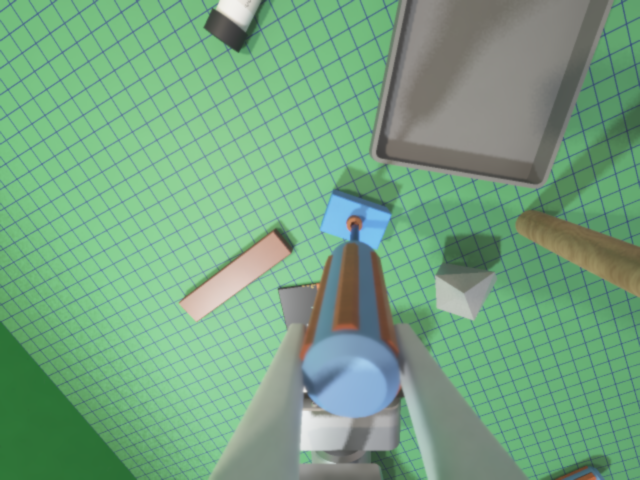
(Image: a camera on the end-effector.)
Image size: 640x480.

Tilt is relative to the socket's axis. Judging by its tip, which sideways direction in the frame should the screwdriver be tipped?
Left
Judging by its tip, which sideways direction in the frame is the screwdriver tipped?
Right
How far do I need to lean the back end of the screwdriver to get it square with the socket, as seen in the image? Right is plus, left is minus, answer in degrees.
3°
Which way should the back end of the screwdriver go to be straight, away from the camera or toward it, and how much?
Away from the camera, 2 degrees.
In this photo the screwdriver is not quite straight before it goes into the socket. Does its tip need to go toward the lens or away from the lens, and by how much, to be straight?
Toward the lens, 2°
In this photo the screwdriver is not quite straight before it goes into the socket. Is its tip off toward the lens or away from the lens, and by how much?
Away from the lens, 2°
